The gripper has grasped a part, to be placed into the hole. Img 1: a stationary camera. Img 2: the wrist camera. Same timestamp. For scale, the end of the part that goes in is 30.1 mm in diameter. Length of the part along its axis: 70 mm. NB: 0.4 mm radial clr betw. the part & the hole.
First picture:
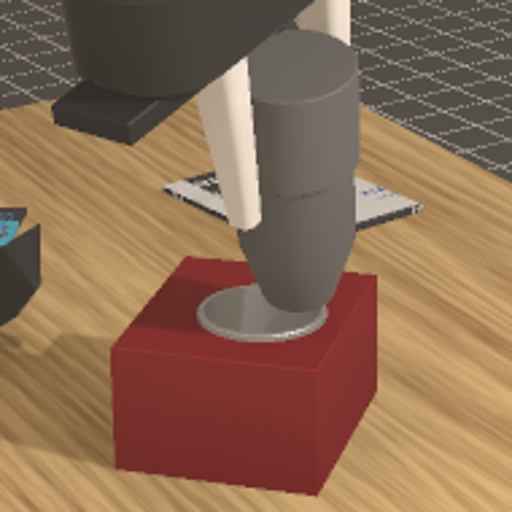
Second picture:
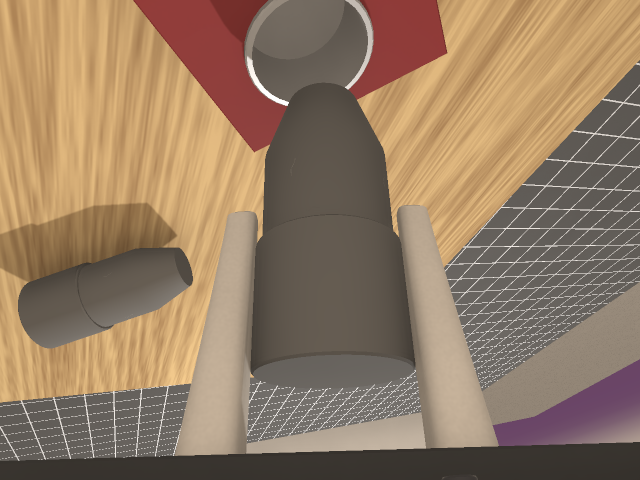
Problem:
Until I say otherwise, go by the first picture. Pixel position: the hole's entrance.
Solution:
[261, 309]
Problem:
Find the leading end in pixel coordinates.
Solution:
[298, 289]
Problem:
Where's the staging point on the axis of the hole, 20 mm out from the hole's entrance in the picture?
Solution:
[260, 239]
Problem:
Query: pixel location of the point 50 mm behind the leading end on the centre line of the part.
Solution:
[293, 132]
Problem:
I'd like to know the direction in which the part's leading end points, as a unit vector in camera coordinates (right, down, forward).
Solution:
[0.11, 0.78, 0.62]
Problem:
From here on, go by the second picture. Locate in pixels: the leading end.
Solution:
[323, 109]
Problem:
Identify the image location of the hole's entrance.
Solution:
[311, 53]
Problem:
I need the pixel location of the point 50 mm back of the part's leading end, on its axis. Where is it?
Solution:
[329, 280]
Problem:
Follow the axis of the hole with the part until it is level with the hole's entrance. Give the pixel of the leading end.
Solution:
[315, 90]
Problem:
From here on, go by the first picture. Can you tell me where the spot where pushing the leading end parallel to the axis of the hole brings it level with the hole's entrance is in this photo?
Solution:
[298, 318]
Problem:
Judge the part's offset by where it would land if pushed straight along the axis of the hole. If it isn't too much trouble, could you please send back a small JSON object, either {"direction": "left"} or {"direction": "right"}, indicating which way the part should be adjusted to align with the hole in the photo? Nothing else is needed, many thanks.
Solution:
{"direction": "left"}
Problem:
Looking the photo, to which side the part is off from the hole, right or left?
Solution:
Right
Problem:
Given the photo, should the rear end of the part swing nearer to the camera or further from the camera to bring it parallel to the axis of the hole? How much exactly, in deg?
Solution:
further, 15 deg
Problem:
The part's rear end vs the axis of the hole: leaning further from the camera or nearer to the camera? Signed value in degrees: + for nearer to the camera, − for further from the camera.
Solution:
15
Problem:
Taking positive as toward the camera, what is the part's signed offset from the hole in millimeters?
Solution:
+6.4 mm
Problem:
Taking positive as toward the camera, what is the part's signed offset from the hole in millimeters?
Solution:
+6.4 mm
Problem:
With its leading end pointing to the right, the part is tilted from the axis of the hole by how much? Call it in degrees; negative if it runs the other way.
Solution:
1
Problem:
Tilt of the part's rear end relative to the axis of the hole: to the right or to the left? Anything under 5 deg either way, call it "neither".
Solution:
neither
